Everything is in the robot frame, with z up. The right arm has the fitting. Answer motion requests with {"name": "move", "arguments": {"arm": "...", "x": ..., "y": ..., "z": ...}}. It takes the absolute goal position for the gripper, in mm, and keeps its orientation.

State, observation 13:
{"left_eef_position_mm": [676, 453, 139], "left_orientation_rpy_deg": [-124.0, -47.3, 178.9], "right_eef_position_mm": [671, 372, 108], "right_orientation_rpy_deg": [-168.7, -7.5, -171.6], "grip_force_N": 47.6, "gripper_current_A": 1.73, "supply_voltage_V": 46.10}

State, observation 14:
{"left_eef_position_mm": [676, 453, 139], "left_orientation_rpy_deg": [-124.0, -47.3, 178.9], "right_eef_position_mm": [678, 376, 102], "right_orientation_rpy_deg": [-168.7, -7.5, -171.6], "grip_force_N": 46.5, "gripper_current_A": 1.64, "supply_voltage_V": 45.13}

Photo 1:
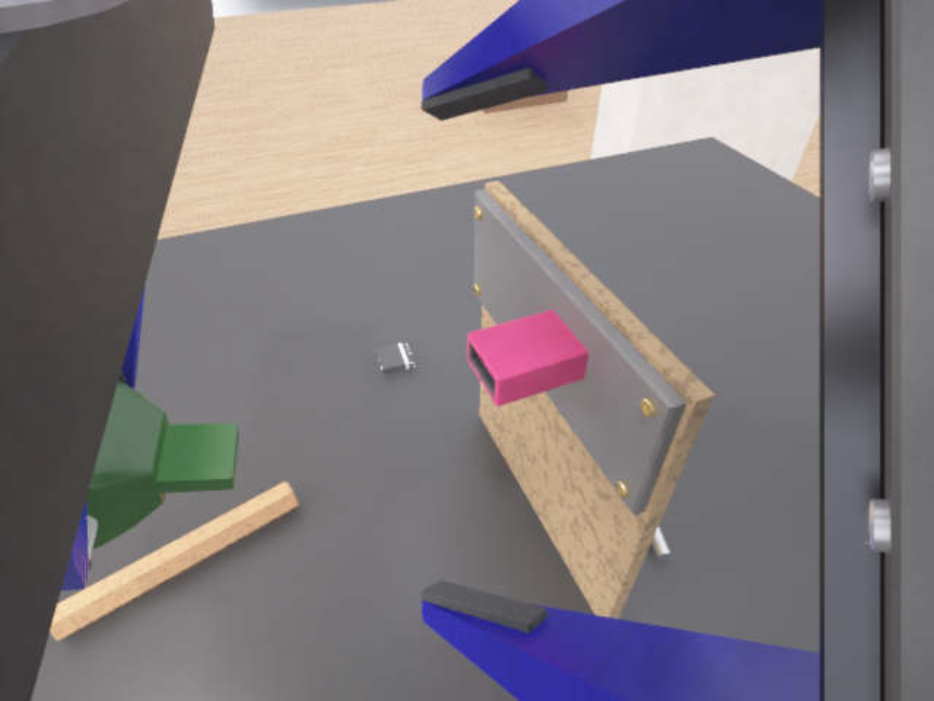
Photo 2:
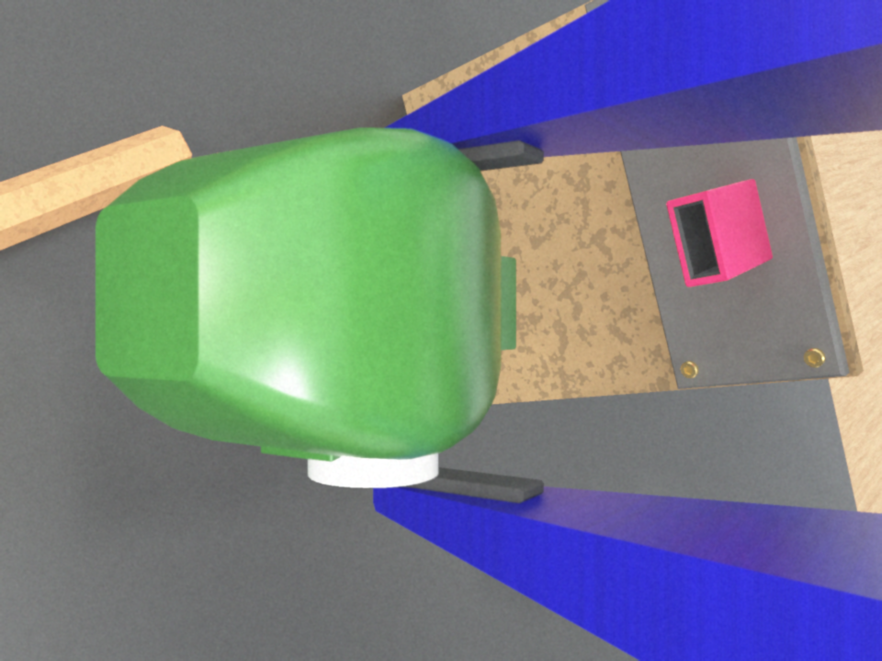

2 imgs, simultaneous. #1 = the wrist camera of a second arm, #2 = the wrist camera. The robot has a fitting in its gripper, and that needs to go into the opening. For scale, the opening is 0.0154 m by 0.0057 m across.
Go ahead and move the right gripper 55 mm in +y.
{"name": "move", "arguments": {"arm": "right", "x": 678, "y": 431, "z": 102}}
